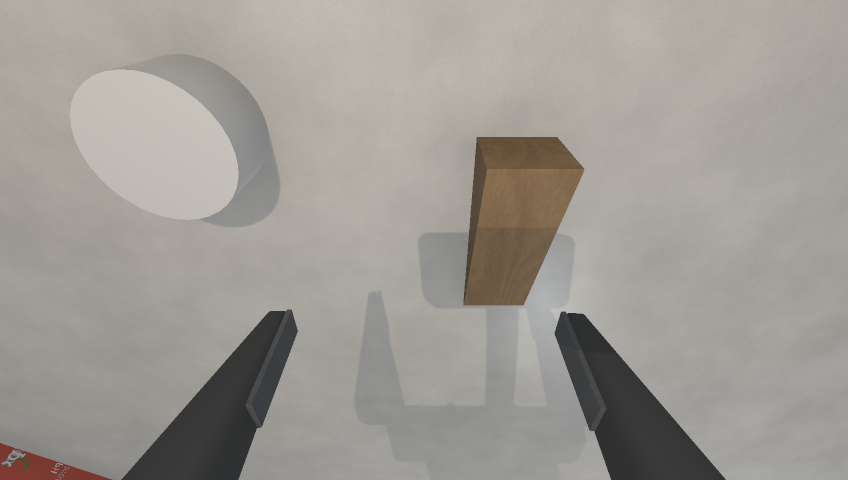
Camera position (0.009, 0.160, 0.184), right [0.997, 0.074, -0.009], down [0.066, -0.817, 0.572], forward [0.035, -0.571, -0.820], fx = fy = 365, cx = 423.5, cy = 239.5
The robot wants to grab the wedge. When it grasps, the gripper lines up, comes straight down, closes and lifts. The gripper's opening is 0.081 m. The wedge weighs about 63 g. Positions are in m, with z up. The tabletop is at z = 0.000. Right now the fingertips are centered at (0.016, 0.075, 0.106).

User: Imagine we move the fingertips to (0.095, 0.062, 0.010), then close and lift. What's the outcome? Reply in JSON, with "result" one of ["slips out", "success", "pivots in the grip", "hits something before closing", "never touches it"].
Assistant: {"result": "hits something before closing"}

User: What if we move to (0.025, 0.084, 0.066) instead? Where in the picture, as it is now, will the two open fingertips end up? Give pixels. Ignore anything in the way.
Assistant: (348, 228) and (558, 229)

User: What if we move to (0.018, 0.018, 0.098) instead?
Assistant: (325, 401) and (519, 403)

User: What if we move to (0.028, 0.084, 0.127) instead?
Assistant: (313, 359) and (639, 362)

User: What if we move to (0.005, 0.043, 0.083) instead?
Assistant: (295, 331) and (492, 332)

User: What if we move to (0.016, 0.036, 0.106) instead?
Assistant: (308, 393) and (527, 395)

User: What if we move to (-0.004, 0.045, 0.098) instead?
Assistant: (257, 356) and (475, 358)

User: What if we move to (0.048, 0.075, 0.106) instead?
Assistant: (398, 325) and (658, 328)

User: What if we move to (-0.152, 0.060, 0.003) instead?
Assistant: (44, 179) and (192, 180)
